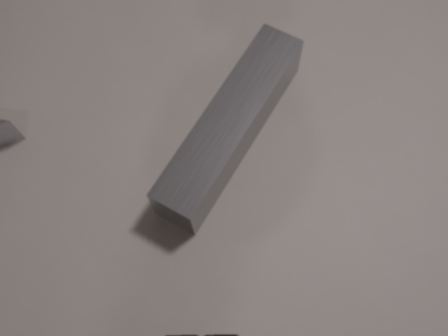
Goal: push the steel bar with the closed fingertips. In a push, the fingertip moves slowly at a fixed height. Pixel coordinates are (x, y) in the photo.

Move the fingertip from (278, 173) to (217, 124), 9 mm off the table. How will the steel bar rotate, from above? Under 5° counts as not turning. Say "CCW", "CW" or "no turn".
CW
